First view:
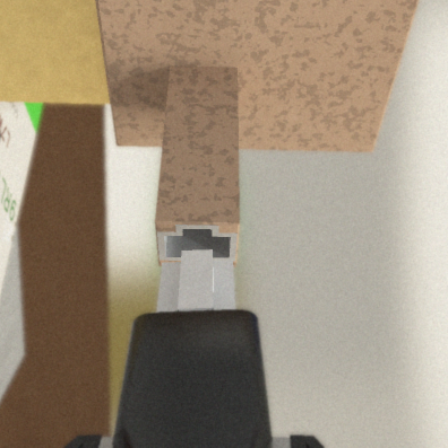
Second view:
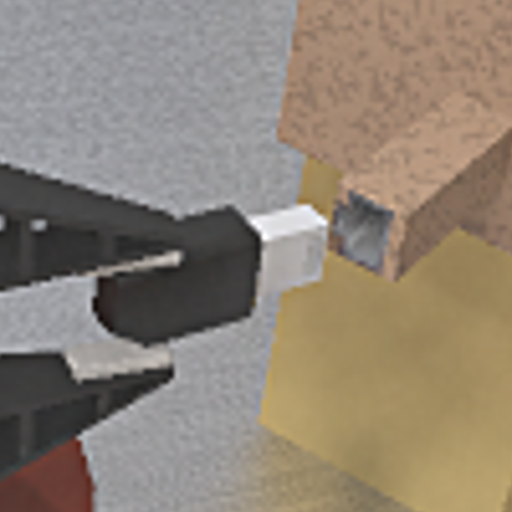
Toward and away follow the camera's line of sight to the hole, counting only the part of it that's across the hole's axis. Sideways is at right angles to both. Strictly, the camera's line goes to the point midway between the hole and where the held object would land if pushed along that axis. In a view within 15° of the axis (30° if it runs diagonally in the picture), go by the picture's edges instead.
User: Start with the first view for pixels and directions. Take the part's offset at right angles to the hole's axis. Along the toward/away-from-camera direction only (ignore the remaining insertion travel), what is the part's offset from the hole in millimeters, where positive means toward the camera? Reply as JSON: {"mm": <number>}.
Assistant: {"mm": 5}
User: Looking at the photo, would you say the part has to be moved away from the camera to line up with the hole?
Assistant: Yes
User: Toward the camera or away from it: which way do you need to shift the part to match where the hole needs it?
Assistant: Away
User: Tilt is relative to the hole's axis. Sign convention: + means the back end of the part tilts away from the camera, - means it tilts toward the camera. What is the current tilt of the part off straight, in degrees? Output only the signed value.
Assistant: -23
